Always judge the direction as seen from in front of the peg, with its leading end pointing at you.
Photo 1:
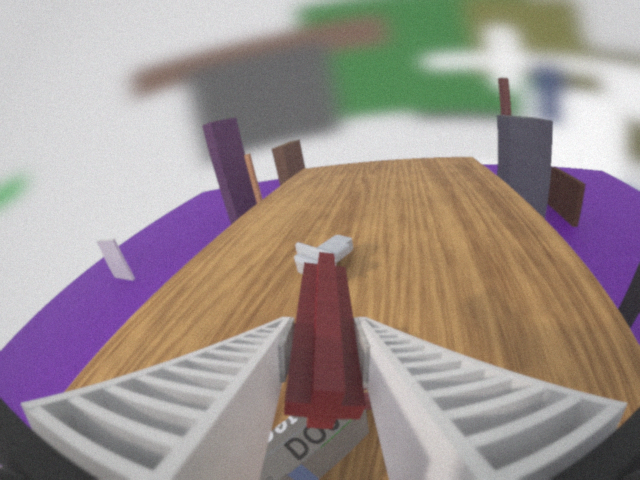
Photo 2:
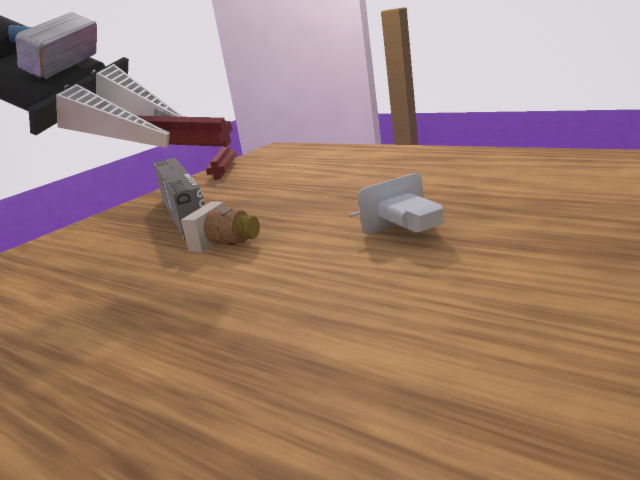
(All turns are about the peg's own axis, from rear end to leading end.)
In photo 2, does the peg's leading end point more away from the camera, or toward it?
Toward
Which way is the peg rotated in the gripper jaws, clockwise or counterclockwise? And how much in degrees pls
7° counterclockwise
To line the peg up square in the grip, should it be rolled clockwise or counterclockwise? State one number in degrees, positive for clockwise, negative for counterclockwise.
7
